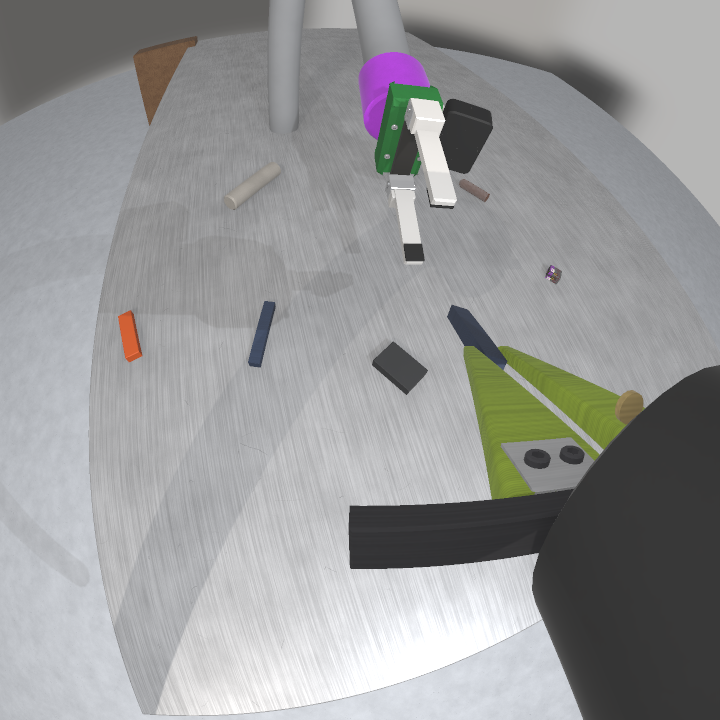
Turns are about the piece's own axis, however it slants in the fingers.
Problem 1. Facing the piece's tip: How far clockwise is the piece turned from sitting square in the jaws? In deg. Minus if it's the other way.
-15
